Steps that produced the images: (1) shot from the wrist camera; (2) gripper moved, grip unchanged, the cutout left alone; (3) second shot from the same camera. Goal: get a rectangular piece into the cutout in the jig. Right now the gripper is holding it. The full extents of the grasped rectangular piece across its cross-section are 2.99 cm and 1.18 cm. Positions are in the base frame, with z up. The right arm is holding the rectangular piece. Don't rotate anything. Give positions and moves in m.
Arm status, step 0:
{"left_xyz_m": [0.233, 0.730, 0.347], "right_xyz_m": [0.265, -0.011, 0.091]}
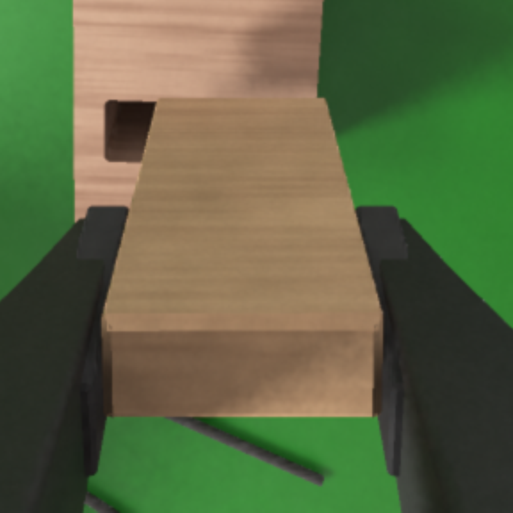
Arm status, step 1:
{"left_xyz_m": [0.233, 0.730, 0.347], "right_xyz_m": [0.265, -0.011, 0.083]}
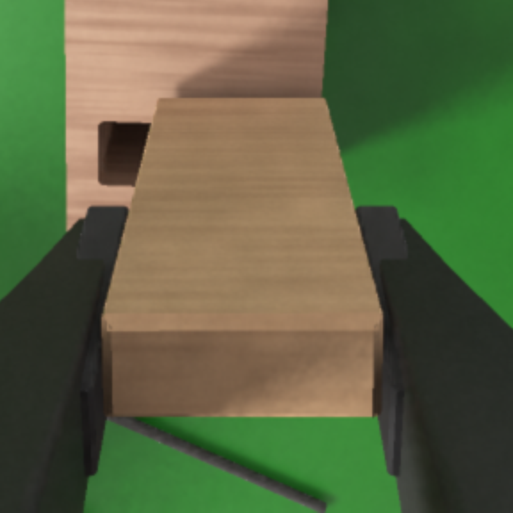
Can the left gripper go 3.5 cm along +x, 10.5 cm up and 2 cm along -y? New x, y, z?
[0.268, 0.710, 0.452]
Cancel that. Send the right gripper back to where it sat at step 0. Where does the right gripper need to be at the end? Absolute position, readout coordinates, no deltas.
[0.265, -0.011, 0.091]
